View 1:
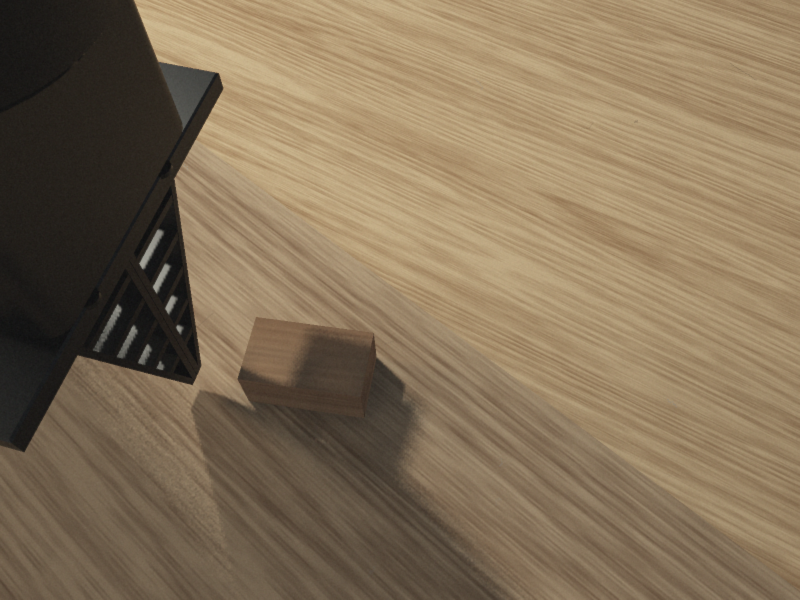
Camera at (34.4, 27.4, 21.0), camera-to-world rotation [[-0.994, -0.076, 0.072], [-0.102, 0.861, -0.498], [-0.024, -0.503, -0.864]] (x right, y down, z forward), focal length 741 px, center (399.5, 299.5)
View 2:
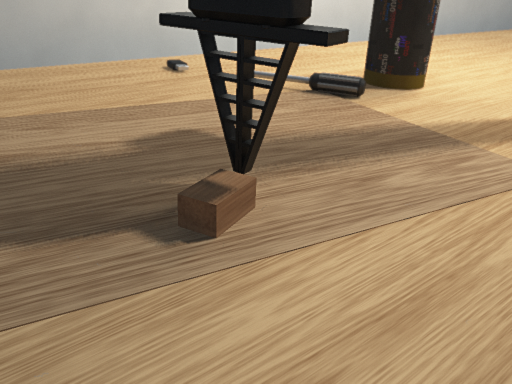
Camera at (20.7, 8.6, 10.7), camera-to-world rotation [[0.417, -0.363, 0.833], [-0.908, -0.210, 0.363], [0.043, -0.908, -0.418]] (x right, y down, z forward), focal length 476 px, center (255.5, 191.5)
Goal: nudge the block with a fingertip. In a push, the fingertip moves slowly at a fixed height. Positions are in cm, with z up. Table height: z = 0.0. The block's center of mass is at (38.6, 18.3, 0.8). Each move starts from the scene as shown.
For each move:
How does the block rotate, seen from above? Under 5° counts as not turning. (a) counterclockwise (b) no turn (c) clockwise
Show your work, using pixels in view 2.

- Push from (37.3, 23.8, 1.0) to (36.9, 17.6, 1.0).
Center of mass: (218, 201)
Path: (107, 182) to (214, 213)
Looking along the push, its line passes 1.6 cm right of the center of mass.
Pushing on the right turns it counterclockwise.
Answer: a

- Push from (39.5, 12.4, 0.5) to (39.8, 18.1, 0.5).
Center of mass: (218, 201)
Path: (345, 228) to (234, 197)
Looking along the push, its line passes 1.3 cm right of the center of mass.
Pushing on the right turns it counterclockwise.
Answer: a

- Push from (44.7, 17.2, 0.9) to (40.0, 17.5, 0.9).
Center of mass: (218, 201)
Path: (287, 162) to (247, 191)
Looking along the push, its line passes 0.7 cm left of the center of mass.
Pushing on the left turns it clockwise.
Answer: c

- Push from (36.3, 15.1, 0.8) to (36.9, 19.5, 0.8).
Center of mass: (218, 201)
Path: (259, 240) to (177, 209)
Looking along the push, its line passes 1.8 cm left of the center of mass.
Pushing on the left turns it clockwise.
Answer: c

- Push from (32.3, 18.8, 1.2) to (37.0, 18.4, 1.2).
Center of mass: (218, 201)
Path: (123, 252) to (200, 205)
The line of the push goes through the center of mass.
That leaves almost no lever to turn it.
Answer: b
